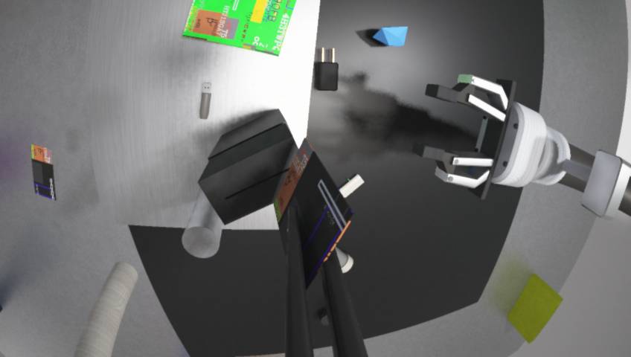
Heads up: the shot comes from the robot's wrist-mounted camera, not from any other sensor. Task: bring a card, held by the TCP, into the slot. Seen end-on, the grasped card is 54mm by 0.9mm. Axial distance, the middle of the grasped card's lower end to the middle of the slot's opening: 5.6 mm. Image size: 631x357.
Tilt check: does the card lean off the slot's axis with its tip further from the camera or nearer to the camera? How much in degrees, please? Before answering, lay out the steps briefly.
Tip at (288, 172)
50 mm back along its center line: (304, 215)
If it were straight, that would be at (299, 206)
The difference has a component of 10.1 px further from the camera
At about 1.68 px/mm, that's 10.1 / 1.68 = 6.0 mm
Its tail end leans asin(6.0 / 50) = 7° that way, so its tip points nearer to the camera
Answer: Nearer, 7°
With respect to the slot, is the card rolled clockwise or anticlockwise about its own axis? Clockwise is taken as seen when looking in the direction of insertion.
Anticlockwise
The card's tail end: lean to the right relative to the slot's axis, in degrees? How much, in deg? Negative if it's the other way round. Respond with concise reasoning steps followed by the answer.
Tip at (288, 172)
50 mm back along its center line: (304, 215)
If it were straight, that would be at (299, 206)
The difference has a component of 4.1 px to the right
At about 1.93 px/mm, that's 4.1 / 1.93 = 2.1 mm
Its tail end leans asin(2.1 / 50) = 2° that way, so its tip points to the left
Answer: 2
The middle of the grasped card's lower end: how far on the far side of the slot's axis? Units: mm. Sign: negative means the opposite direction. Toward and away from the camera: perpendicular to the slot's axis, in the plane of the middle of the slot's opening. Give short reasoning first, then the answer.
Tip at (288, 172), slot at (258, 183)
Gap along the axis ≈ 5.6 mm
Pushed straight in, it lands at (287, 169)
Its miss has a component of 9.6 px nearer to the camera
Scale that way ≈ 1.33 px/mm
Offset = 9.6 / 1.33 = 7.2 mm
Answer: -7.2
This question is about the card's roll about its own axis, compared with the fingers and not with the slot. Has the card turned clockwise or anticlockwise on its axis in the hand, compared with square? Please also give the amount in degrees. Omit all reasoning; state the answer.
Clockwise, 27°
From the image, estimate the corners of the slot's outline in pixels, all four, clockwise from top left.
(226, 197), (291, 167), (292, 168), (227, 199)
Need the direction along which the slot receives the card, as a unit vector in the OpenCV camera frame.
[-0.20, -0.37, 0.91]
